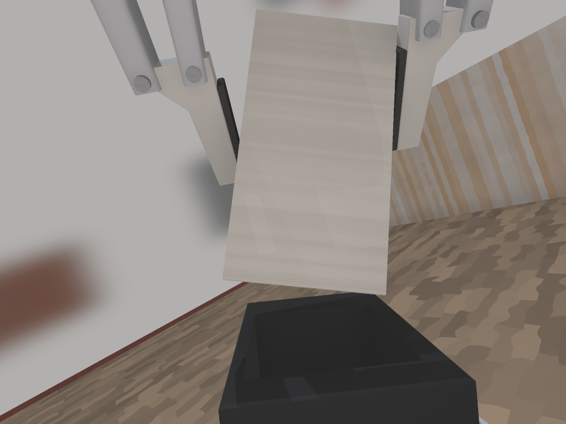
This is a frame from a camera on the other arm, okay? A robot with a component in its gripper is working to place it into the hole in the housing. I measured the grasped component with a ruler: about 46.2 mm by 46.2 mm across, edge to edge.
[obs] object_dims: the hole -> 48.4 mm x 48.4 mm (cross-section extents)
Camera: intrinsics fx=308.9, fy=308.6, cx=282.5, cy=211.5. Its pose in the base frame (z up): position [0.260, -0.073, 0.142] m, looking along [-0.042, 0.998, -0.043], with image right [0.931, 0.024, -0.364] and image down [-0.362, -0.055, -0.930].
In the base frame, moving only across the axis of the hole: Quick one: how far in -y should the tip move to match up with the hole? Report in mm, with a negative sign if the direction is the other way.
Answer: 3.0
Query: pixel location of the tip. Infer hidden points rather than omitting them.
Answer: [297, 282]
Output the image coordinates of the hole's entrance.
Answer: [319, 333]
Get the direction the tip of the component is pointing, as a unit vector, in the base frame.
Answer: [-0.44, -0.22, -0.87]
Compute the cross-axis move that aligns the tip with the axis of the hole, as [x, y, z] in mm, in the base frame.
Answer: [5.8, -3.0, -1.5]
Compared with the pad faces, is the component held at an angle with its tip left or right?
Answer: Left
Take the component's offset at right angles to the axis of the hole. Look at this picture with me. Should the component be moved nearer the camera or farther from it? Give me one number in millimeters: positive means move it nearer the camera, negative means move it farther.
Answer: +2.9 mm
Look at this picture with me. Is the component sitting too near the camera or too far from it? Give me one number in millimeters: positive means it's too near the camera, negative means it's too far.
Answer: -2.9 mm
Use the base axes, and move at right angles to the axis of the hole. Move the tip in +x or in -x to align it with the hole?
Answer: +x
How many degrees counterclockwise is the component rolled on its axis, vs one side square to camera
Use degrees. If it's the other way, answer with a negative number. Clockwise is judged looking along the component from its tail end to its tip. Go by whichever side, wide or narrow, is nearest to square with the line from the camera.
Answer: 5.2
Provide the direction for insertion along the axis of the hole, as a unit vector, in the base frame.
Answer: [-0.27, -0.03, -0.96]
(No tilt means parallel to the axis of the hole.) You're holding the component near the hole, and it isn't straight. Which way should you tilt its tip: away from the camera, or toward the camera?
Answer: away
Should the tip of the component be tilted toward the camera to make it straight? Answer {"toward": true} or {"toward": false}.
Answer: {"toward": false}
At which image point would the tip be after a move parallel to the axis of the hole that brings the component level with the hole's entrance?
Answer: [302, 330]
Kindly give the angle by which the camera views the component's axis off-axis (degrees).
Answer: 86.7
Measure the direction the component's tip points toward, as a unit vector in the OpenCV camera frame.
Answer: [-0.10, 0.98, -0.16]
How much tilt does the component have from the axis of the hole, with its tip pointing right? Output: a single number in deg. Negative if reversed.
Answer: -10.3
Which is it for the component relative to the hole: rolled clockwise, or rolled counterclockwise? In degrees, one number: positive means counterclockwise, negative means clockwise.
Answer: 0.5
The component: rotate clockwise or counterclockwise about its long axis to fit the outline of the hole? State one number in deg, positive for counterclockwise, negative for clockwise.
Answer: -0.5
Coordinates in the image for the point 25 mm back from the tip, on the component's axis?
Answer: [303, 212]
